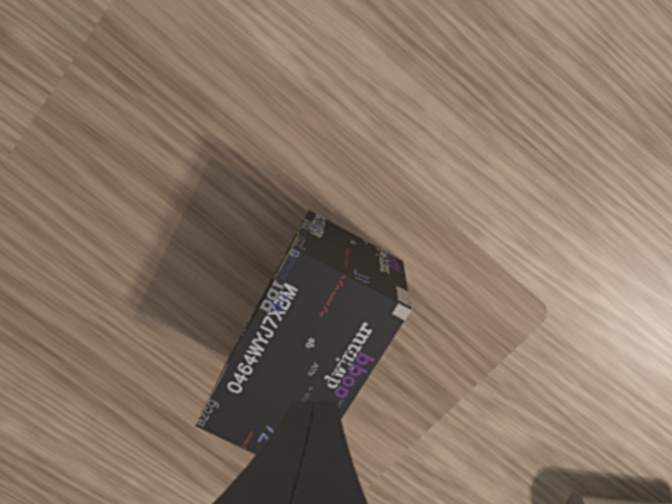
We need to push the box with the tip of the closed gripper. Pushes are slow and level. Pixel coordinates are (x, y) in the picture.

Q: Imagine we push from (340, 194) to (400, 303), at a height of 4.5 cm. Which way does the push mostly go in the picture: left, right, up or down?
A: down

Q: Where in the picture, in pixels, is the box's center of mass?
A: (306, 337)

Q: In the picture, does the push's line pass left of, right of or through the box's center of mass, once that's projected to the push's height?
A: Right of it

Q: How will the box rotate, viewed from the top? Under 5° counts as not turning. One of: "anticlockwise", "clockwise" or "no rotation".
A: clockwise
